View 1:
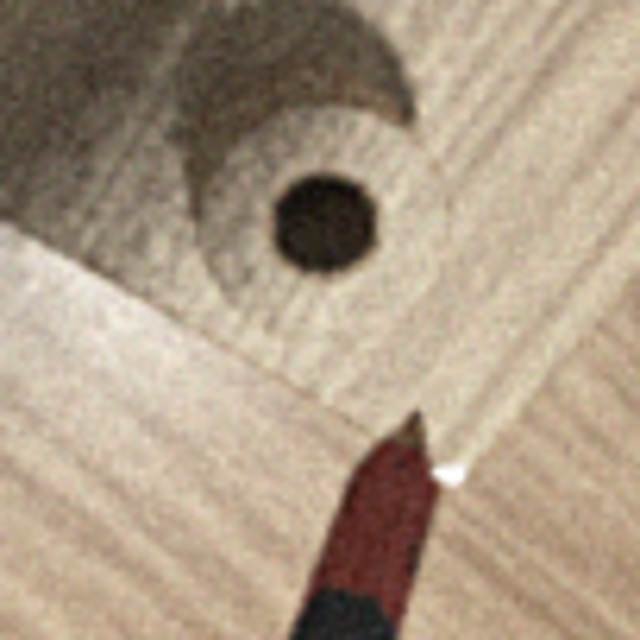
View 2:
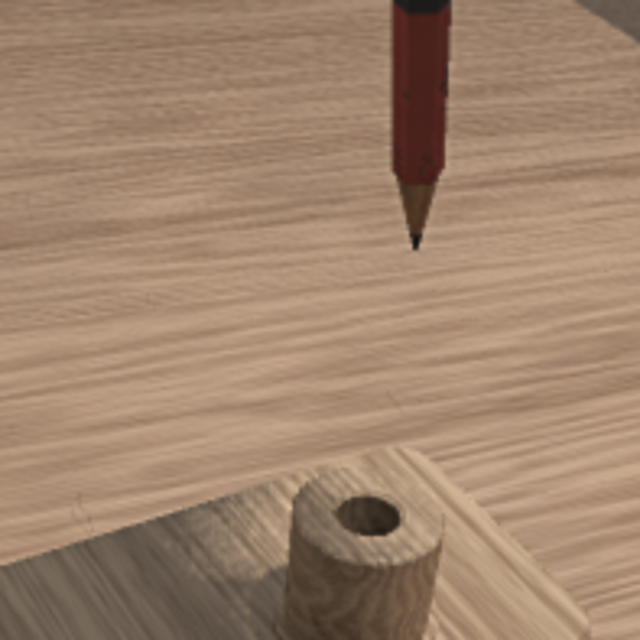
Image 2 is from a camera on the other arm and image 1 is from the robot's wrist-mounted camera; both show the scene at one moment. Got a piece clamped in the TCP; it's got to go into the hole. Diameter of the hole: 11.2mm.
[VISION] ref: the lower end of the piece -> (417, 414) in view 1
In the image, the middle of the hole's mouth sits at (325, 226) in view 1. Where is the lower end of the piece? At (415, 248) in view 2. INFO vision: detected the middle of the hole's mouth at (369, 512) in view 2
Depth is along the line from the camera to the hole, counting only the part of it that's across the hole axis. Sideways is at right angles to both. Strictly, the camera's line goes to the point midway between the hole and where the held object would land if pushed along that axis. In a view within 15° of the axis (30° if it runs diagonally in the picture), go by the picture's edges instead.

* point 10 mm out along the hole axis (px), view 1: (338, 255)
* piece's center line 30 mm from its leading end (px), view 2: (420, 73)
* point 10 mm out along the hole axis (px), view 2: (375, 466)
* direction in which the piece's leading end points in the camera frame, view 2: [0.05, 0.56, 0.82]
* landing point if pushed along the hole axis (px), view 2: (379, 510)
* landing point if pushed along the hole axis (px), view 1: (340, 237)
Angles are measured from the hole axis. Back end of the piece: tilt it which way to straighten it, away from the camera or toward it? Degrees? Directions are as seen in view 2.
Away from the camera, 15.3°
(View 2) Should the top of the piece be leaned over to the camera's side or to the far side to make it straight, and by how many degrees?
To the far side, 15.3 degrees.
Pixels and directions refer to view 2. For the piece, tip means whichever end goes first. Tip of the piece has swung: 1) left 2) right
2
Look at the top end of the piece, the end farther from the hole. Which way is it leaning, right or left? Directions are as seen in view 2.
Left
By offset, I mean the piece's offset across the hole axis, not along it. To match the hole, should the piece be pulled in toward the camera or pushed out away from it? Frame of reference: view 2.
Pulled in
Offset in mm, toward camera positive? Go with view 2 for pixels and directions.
-1.1 mm
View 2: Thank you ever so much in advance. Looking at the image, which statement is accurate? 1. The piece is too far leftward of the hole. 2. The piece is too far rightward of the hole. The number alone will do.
2
